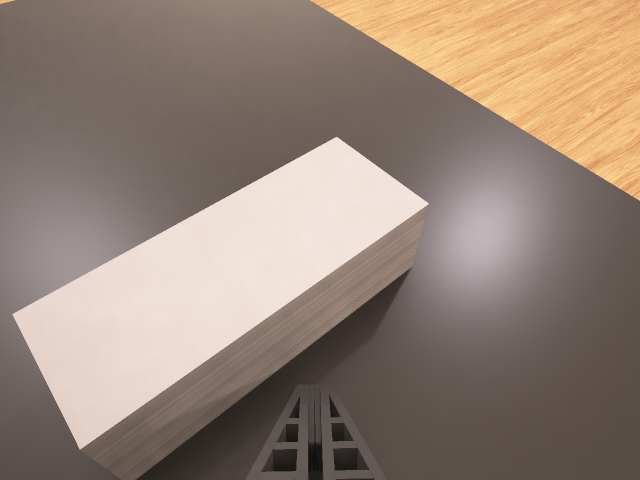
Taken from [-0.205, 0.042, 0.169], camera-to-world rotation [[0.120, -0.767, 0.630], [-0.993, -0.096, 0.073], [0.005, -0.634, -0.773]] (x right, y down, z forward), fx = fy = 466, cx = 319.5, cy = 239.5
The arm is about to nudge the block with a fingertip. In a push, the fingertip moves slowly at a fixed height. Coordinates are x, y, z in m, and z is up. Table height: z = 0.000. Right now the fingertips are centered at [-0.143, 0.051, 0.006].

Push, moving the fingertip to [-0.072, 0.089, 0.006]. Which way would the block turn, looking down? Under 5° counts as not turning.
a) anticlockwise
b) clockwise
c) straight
a
